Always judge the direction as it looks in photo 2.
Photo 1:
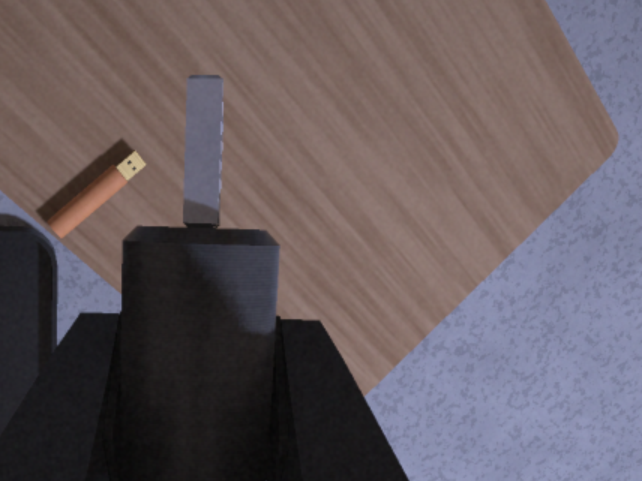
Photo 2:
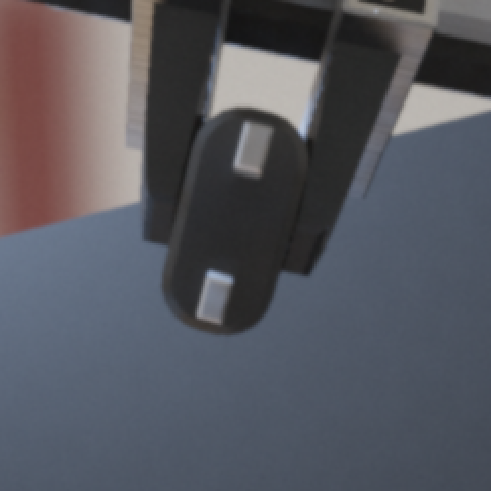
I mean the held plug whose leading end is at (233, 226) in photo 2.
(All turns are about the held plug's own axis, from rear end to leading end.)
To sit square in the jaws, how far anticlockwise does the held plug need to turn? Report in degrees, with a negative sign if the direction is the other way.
1.8
